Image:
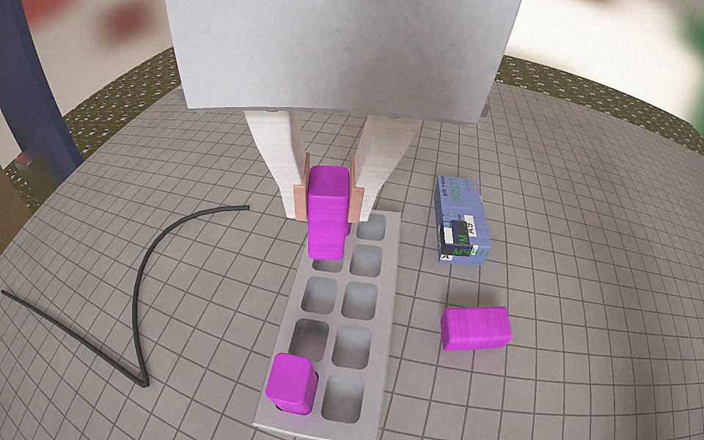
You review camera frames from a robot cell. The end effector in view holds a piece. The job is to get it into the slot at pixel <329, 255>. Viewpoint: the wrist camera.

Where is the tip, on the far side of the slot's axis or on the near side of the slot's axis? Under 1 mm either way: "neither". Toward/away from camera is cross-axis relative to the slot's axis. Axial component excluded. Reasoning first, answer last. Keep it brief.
Tip at (326, 243), slot at (329, 255)
Gap along the axis ≈ 42.2 mm
Pushed straight in, it lands at (330, 284)
Its miss has a component of 28.7 px to the near side
Scale that way ≈ 1.23 px/mm
Offset = 28.7 / 1.23 = 23.3 mm
Answer: near side
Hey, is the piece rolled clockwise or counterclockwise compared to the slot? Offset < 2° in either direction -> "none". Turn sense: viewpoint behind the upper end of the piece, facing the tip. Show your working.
Across its tip, its midline runs from (310, 242) to (342, 243)
Matched to the slot, that would run from (310, 240) to (342, 245)
So it's rolled about 10° counterclockwise
Answer: counterclockwise
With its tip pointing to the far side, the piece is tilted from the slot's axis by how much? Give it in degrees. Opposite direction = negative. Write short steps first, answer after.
If it were straight, the piece would be seen about 40° from end-on
It's seen about 42° from end-on
Its upper end leans 42 - 40 = 2° to the far side, so its tip points to the near side
Answer: -2
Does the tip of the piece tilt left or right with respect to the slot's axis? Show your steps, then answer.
Tip at (326, 243)
30 mm back along its center line: (328, 200)
If it were straight, that would be at (322, 202)
The difference has a component of 6.2 px right
At about 2.1 px/mm, that's 6.2 / 2.1 = 3.0 mm
Its upper end leans asin(3.0 / 30) = 6° that way, so its tip points left
Answer: left
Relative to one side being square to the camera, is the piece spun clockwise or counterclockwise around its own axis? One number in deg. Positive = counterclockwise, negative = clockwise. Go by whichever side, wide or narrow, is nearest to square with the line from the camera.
0
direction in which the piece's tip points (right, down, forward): [-0.08, 0.73, 0.68]
